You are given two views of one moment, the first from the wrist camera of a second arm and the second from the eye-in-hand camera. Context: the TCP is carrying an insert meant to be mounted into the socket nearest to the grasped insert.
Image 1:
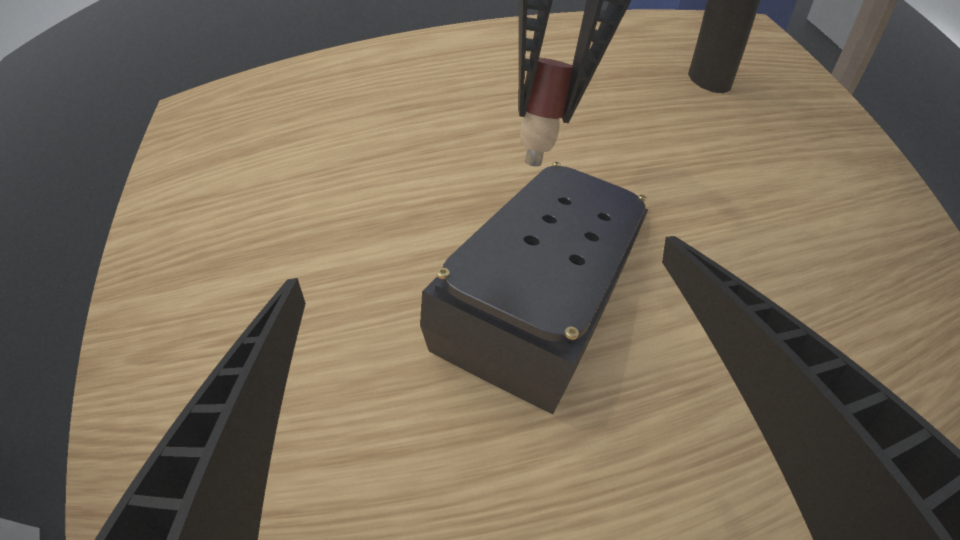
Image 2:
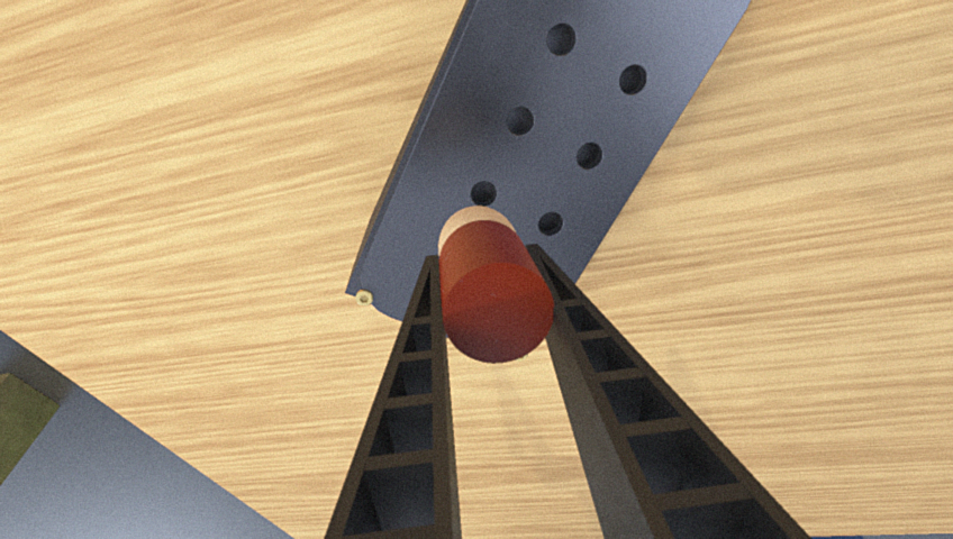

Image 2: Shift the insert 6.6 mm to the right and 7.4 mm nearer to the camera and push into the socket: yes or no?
No. That move goes the wrong way. Swing the insert's tail end 4° further from the camera, pivoting on its tip. Move the insert 6.6 mm to the right and 7.4 mm further from the camera. Then slide it straight in.

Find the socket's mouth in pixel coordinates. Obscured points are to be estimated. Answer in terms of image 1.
(531,240)

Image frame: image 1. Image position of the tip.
(532,163)

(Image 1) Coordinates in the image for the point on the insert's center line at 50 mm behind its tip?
(550,74)

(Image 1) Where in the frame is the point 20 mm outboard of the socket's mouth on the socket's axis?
(538,211)

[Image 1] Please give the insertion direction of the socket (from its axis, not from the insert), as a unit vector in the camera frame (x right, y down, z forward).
[-0.13, 0.76, 0.64]

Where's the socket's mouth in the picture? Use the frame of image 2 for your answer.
(484,194)

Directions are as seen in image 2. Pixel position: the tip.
(472,226)

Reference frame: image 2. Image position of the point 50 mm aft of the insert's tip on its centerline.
(494,299)

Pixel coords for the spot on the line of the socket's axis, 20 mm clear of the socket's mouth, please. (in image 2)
(489,211)

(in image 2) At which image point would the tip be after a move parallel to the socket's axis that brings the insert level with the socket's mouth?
(461,180)

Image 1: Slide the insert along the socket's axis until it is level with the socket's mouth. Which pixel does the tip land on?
(517,233)
